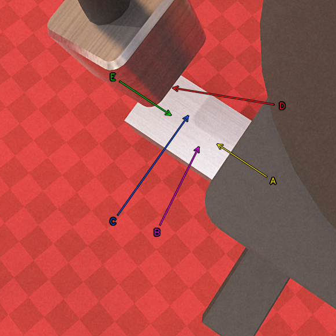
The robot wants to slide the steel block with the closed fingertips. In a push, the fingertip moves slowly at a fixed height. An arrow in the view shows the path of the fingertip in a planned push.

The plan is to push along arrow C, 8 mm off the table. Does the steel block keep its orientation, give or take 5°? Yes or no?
No
